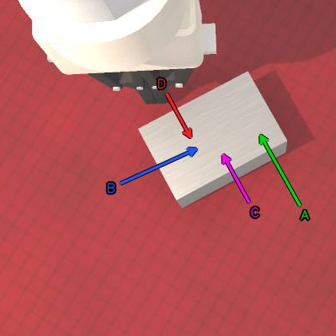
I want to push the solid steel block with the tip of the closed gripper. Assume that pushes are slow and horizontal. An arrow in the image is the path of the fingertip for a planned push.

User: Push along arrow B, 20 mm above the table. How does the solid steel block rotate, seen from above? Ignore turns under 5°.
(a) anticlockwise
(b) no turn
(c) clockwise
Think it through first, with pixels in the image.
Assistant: The push goes from [121, 183] to [195, 149].
In the image, it goes mostly right.
The center of mass is at [214, 141].
The push's line passes through the center of mass.
Pushing right, through the center of mass, slides it with almost no turn.
Answer: b
